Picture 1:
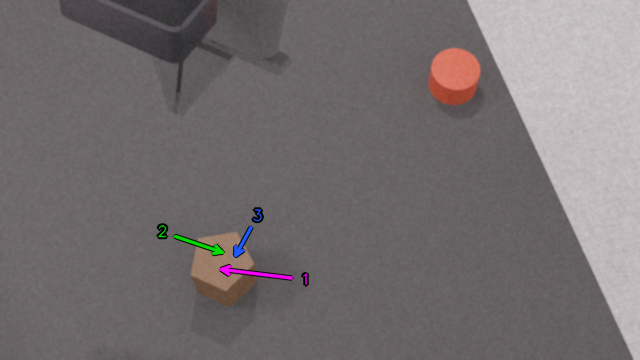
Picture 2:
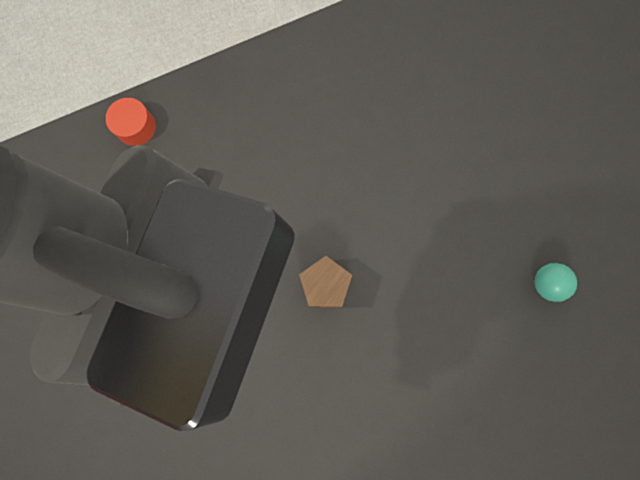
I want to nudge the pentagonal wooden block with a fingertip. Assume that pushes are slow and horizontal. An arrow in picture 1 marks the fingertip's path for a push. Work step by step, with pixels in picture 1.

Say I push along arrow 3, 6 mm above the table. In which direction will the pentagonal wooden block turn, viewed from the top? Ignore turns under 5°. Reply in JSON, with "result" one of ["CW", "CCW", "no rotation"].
Center of mass: (223, 268)
Path: (250, 227) to (235, 255)
The line of the push goes through the center of mass.
That leaves almost no lever to turn it.
Answer: {"result": "no rotation"}
